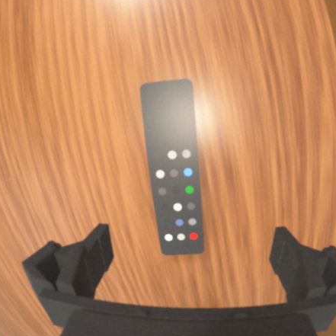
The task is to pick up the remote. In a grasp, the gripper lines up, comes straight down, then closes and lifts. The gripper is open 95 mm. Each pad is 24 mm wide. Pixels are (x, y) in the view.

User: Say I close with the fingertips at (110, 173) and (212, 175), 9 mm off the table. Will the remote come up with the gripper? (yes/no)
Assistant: yes
